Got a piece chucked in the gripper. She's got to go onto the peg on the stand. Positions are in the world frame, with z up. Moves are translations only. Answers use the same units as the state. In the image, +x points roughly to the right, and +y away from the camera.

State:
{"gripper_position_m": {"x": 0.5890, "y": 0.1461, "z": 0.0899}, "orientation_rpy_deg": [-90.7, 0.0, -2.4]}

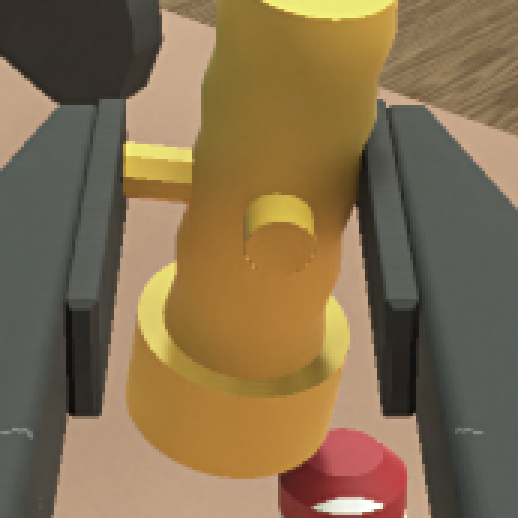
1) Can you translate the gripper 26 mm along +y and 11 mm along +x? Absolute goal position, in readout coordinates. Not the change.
{"x": 0.6000, "y": 0.1721, "z": 0.0899}
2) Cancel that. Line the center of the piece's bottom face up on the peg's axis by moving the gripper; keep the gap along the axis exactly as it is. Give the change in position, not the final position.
{"x": 0.0093, "y": -0.0003, "z": 0.0000}
